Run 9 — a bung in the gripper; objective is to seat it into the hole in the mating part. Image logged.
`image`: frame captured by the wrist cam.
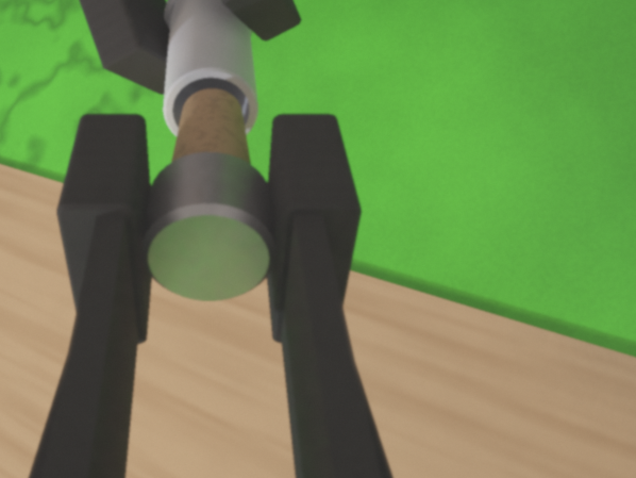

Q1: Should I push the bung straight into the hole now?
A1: Yes. It's lined up and straight, so push it straight in.
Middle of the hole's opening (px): [211, 111]
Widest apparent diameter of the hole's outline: 77 px
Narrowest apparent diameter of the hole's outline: 66 px
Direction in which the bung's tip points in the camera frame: [0.00, -0.64, 0.77]
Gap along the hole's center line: 0.001 m
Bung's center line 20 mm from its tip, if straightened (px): [213, 188]
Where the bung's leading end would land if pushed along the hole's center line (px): [212, 111]
